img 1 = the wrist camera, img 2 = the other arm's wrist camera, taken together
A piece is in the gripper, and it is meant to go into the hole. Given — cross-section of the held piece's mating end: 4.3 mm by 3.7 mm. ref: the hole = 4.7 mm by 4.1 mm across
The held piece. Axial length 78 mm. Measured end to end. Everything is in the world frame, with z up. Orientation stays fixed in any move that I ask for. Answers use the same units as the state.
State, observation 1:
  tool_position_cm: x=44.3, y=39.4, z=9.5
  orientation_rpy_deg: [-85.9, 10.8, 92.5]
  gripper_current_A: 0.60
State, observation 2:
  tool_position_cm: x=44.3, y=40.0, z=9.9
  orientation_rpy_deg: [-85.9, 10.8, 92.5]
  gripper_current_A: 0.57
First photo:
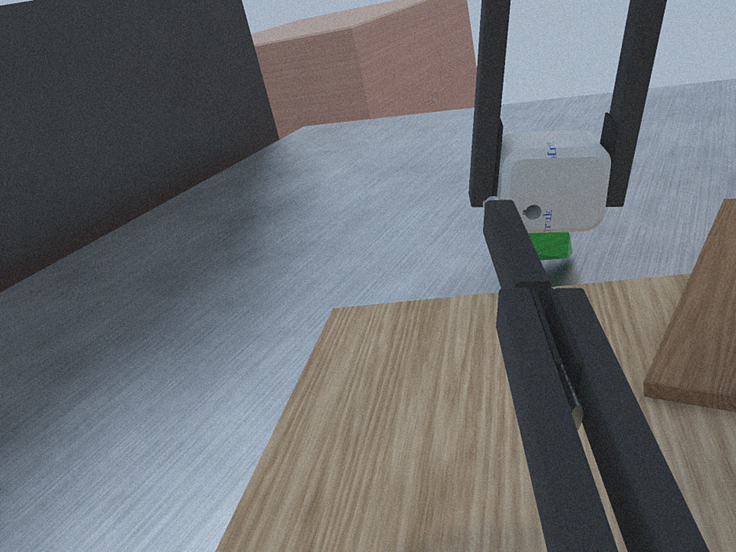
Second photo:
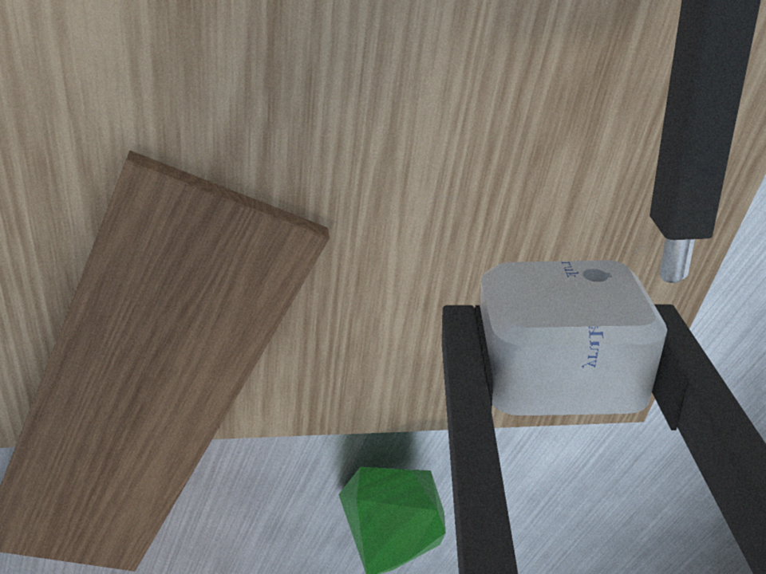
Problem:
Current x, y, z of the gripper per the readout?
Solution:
x=44.3, y=40.0, z=9.9
